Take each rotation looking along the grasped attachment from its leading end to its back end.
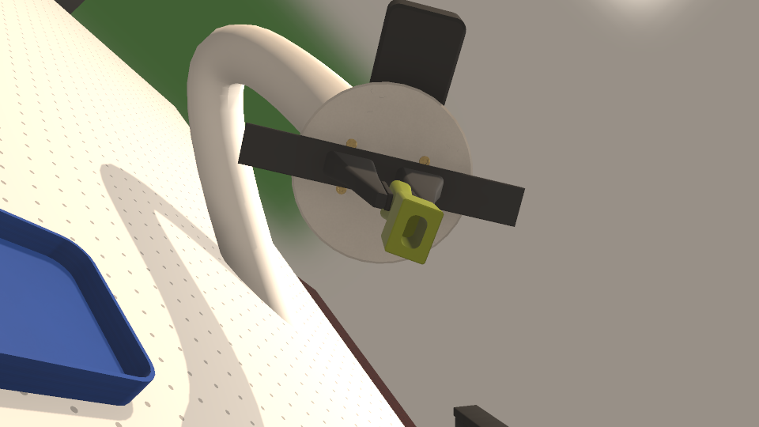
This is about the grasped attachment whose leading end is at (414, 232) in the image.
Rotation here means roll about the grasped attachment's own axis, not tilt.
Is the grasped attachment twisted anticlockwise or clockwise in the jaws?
clockwise
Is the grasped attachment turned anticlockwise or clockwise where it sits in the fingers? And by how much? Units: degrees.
7.1° clockwise
